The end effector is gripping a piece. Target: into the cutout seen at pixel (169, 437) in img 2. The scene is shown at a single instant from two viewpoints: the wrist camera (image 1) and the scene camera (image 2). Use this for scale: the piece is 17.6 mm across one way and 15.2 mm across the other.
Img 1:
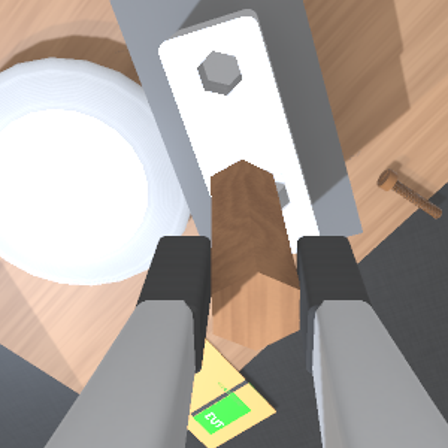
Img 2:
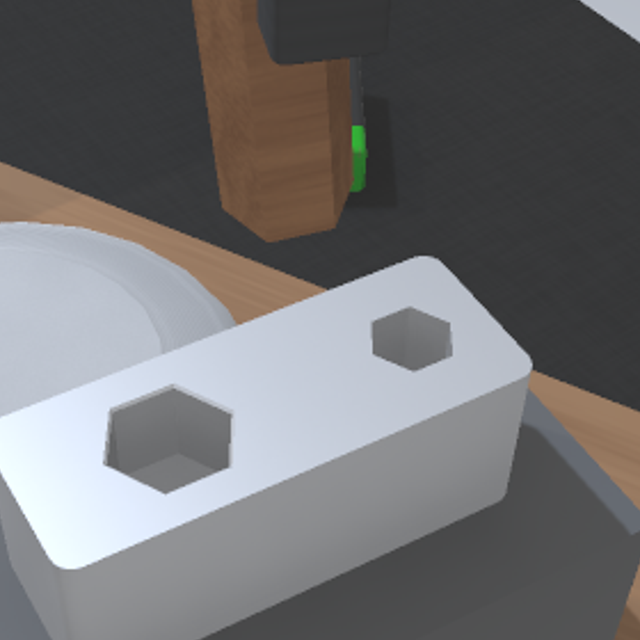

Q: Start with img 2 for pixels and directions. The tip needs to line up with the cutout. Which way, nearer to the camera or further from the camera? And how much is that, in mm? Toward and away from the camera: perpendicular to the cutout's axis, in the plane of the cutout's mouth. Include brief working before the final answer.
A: Img 2: tip at (288, 194), cutout at (169, 437)
Img 1: tip at (242, 190), cutout at (259, 195)
Let g be the gap along the axis, d the offset away from img 2's camera, and s the offset to the right in img 2
s ≈ 17.1 mm
In img 2 it looks 30.4 mm out along the axis: 0.66 g + 0.75 d - 0.05 s = 30.4
In img 1 it looks -4.3 mm across the axis (right is positive): -0.98 d + 0.2 s = -4.3
Solving: g = 38.4 mm, d = 7.9 mm
So: 7.9 mm nearer

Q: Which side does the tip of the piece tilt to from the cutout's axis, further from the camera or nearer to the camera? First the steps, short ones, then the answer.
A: If it were straight, the piece would be seen about 50° from end-on
It's seen about 45° from end-on
Its back end leans 50 - 45 = 5° nearer to the camera, so its tip points further from the camera
So: further

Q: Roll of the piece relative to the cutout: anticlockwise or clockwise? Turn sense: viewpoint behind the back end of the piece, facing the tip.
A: clockwise

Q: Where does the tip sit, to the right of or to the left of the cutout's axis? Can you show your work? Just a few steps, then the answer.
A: Tip at (288, 194), cutout at (169, 437)
Gap along the axis ≈ 38.4 mm
Pushed straight in, it lands at (284, 394)
Its miss has a component of 115.5 px to the right
Scale that way ≈ 6.75 px/mm
Offset = 115.5 / 6.75 = 17.1 mm
So: right

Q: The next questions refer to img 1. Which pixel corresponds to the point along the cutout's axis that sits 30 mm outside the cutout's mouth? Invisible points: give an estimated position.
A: (261, 239)

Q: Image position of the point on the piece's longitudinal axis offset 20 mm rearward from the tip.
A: (247, 236)

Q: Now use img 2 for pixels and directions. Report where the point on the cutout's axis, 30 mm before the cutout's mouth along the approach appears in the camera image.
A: (158, 286)

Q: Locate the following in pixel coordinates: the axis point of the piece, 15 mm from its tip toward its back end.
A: (280, 105)

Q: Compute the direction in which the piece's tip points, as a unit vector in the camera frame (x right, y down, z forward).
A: [0.07, 0.57, 0.82]

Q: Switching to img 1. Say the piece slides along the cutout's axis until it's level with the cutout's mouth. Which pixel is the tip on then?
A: (244, 142)
